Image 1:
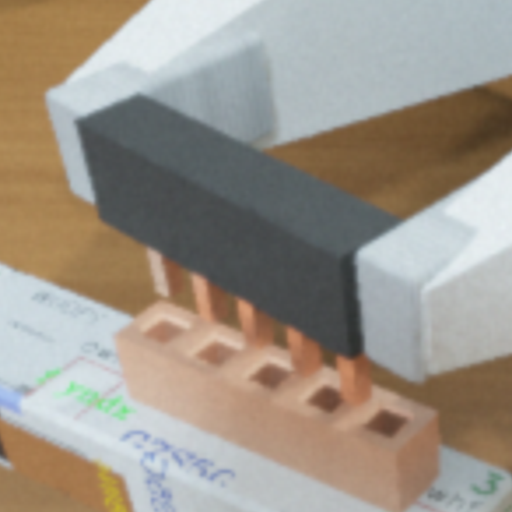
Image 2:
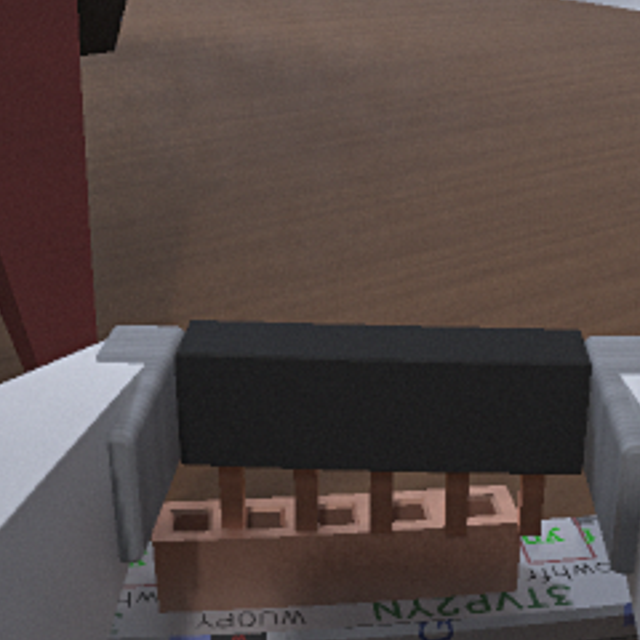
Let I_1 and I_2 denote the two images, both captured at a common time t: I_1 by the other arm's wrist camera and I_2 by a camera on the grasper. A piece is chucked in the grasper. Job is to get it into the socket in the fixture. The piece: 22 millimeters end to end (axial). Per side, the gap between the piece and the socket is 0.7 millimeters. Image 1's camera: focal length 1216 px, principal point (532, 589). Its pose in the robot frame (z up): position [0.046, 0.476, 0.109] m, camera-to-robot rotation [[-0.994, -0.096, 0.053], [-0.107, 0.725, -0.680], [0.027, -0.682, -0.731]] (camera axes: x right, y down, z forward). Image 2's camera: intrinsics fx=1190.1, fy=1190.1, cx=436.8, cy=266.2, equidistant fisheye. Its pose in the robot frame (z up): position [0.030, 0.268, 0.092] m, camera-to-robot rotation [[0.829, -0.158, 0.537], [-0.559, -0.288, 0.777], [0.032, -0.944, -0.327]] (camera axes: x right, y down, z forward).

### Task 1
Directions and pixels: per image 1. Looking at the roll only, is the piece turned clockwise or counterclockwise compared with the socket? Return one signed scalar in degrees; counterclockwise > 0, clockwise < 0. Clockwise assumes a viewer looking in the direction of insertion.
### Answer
-9
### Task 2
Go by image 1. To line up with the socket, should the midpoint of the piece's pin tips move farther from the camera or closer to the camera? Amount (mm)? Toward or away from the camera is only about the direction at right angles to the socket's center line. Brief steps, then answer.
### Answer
Image 1: leading end at (259, 341), socket at (270, 372)
Image 2: leading end at (381, 528), socket at (335, 513)
Let g be the gap along the axis, d the offset away from image 1's camera, and s the offset to the right in image 1
s ≈ -0.7 mm
In image 1 it looks 3.6 mm out along the axis: 0.8 g + 0.59 d = 3.6
In image 2 it looks -1.6 mm out along the axis: 0.86 g - 0.34 d - 0.39 s = -1.6
Solving: g = 0.2 mm, d = 5.9 mm
Answer: closer, 5.9 mm
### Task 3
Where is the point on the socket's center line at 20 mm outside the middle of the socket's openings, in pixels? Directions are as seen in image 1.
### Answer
(245, 212)
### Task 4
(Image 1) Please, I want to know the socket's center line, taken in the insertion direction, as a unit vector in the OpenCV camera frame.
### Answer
[-0.03, 0.68, 0.73]
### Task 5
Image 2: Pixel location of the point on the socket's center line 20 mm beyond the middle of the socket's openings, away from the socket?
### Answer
(335, 347)
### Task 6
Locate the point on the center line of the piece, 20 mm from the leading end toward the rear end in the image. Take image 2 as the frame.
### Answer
(383, 359)
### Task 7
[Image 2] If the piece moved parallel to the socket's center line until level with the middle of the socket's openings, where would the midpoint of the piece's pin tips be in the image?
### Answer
(381, 529)
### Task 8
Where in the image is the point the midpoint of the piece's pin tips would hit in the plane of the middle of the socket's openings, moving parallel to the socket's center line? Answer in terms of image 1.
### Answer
(259, 342)
